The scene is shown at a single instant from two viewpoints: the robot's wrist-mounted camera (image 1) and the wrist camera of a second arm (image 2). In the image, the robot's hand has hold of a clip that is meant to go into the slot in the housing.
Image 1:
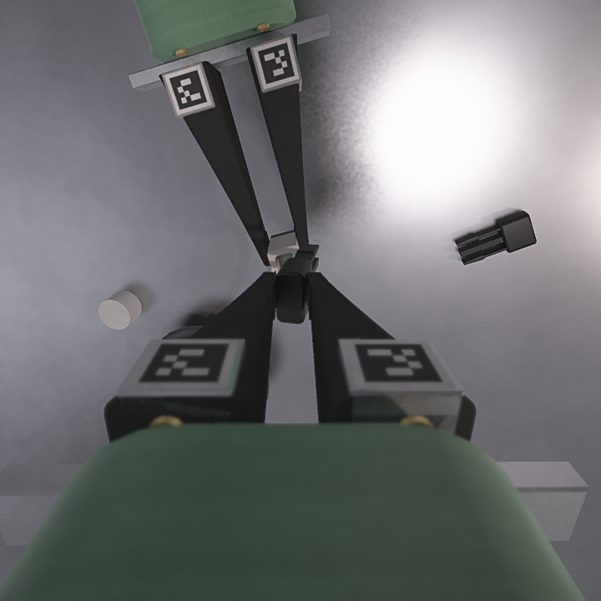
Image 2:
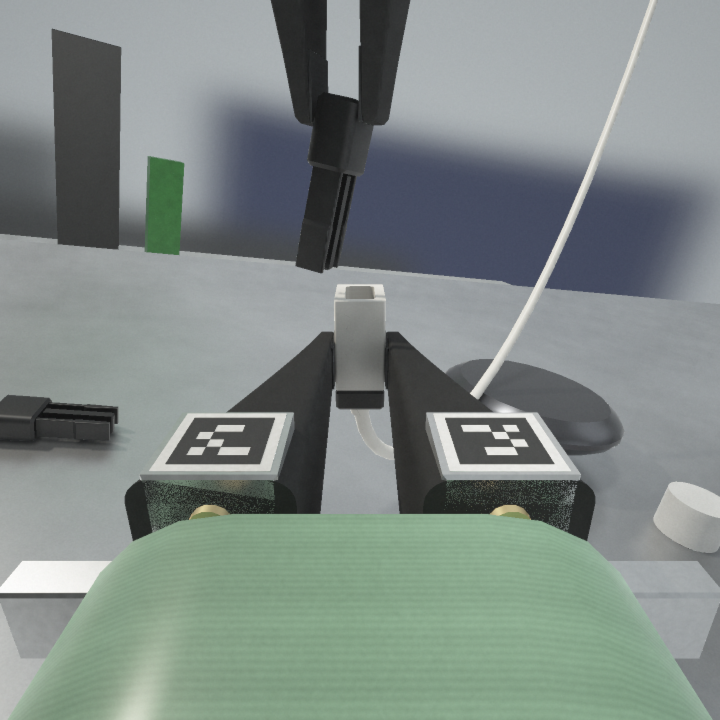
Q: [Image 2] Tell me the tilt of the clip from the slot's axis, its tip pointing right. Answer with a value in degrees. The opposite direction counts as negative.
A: -13
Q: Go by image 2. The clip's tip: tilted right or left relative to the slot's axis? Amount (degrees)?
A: 13 deg left
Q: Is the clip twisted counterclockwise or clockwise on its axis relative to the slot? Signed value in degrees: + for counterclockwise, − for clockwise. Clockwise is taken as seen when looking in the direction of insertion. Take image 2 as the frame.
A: -15
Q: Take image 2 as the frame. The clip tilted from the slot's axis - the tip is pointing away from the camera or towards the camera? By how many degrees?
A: 1 deg away
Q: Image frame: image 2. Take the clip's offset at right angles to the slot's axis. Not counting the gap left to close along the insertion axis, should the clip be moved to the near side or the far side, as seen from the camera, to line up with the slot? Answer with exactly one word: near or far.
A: far
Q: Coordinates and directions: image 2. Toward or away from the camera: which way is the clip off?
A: Toward the camera
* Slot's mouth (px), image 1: (288, 271)
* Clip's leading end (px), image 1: (310, 260)
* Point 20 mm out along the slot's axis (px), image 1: (287, 286)
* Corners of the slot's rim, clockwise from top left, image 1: (274, 256), (292, 252), (301, 286), (284, 290)
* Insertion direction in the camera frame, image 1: [-0.02, -0.39, 0.92]
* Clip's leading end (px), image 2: (317, 266)
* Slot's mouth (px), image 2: (359, 292)
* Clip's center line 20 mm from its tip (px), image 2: (331, 193)
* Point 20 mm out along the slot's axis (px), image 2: (359, 222)
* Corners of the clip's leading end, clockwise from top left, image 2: (294, 266), (314, 260), (338, 267), (321, 273)
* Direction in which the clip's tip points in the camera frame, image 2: [-0.22, 0.91, 0.35]
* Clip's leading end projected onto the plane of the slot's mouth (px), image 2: (318, 296)
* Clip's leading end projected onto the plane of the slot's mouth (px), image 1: (309, 254)
